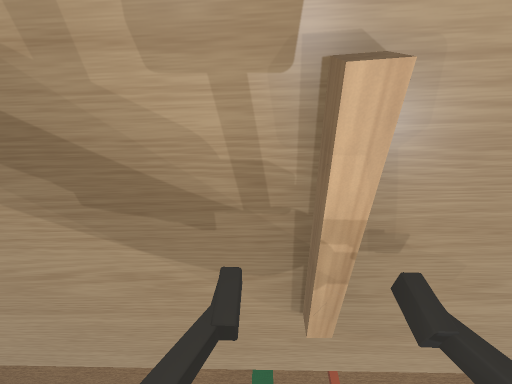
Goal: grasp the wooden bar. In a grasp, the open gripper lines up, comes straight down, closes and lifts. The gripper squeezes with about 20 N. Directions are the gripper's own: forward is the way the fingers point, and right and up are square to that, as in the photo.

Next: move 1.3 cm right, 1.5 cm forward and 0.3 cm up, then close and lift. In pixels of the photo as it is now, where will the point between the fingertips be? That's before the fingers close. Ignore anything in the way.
(338, 251)

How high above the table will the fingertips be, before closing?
1.5 cm

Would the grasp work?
Yes.

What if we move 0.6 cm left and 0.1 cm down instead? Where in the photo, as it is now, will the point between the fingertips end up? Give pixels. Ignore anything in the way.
(306, 279)
